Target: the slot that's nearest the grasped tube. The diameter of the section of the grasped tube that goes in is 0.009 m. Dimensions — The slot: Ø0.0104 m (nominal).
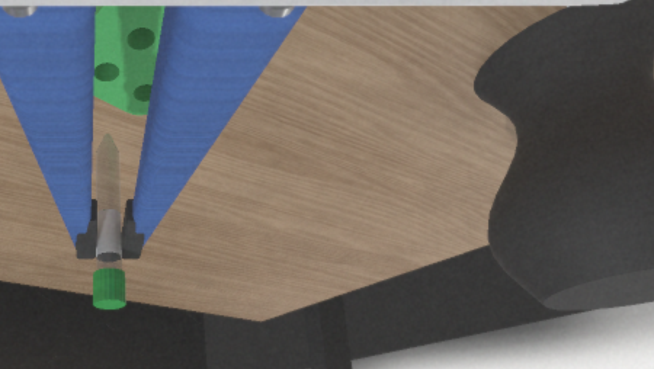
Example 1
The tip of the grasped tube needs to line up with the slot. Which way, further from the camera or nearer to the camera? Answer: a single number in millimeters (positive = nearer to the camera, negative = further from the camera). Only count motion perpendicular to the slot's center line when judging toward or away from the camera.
-1

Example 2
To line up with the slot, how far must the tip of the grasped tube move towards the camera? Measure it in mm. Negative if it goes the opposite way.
-1

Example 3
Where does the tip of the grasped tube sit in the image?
(107, 135)

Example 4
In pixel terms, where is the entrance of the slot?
(106, 72)

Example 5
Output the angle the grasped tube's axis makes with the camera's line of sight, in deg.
55°

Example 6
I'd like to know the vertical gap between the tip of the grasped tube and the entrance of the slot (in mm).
30 mm

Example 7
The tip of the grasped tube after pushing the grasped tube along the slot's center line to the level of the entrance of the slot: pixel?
(106, 70)
